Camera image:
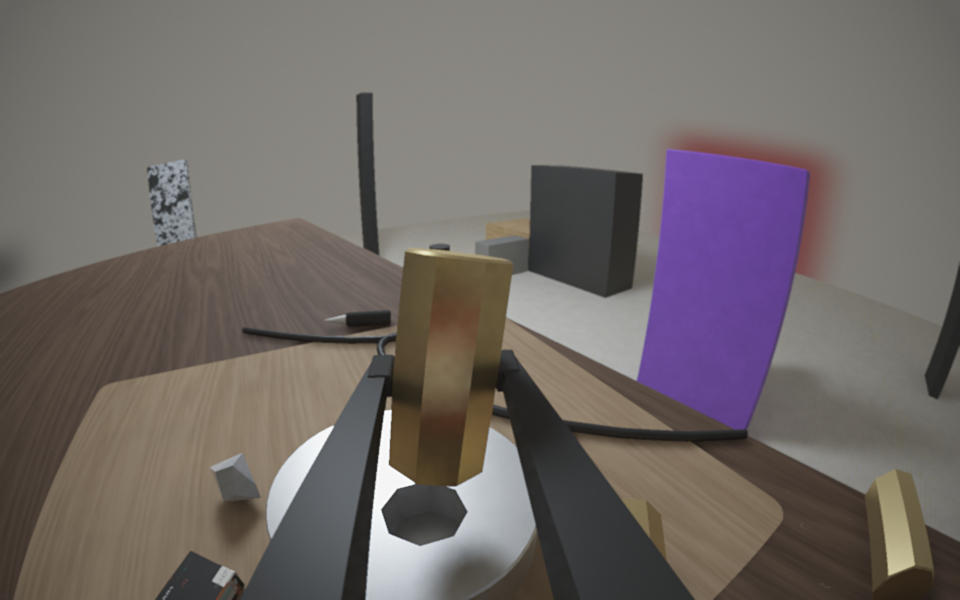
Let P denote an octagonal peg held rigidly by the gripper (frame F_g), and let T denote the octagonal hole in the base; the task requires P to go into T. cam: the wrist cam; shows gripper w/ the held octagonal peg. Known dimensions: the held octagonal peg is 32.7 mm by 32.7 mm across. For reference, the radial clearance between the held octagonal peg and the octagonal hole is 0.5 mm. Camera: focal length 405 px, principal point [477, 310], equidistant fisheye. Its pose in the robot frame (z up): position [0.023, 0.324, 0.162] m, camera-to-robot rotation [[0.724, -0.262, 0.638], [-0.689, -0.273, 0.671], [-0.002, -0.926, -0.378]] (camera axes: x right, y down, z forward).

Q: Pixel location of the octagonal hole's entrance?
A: [423, 511]
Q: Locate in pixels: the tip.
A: [435, 461]
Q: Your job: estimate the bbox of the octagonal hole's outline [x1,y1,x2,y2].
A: [381, 481, 465, 544]
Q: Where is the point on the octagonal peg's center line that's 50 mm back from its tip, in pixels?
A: [449, 326]
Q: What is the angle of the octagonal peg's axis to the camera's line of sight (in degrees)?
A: 58.6°
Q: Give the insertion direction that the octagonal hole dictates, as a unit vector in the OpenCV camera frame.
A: [0.00, 0.93, 0.38]
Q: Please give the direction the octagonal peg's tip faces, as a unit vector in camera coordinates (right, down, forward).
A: [-0.13, 0.98, 0.16]
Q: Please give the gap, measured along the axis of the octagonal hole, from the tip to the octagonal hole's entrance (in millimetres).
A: 30 mm
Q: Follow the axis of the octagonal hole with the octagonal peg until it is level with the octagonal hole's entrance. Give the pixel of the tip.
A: [440, 514]
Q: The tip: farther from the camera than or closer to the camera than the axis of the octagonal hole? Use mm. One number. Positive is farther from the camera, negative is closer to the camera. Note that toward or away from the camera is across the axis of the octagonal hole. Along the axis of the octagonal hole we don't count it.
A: -2
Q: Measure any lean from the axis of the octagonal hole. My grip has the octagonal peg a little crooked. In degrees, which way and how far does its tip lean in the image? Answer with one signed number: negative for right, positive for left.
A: 9.5°
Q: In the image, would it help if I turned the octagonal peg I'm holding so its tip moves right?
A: Yes
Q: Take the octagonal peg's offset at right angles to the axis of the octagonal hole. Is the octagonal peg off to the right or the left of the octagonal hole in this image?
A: The right
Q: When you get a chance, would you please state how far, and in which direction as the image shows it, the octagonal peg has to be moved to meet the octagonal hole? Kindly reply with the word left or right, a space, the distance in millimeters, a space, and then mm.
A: left 7 mm
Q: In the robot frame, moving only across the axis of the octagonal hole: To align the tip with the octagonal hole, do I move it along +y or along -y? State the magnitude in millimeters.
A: +y, 6 mm
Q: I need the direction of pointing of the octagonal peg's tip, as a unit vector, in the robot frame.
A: [-0.24, -0.07, -0.97]
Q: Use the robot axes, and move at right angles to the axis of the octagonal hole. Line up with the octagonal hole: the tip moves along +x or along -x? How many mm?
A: -x, 4 mm
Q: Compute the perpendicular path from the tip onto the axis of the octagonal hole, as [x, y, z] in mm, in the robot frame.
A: [-4.1, 5.7, 0.0]
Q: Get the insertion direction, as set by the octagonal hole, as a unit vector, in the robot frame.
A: [0.00, 0.00, -1.00]
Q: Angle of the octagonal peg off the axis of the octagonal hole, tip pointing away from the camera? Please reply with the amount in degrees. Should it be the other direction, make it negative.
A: -11.2
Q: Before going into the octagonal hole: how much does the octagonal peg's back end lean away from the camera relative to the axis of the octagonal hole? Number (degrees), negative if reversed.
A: +11.2
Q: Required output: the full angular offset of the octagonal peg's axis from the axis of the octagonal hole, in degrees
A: 14.7°
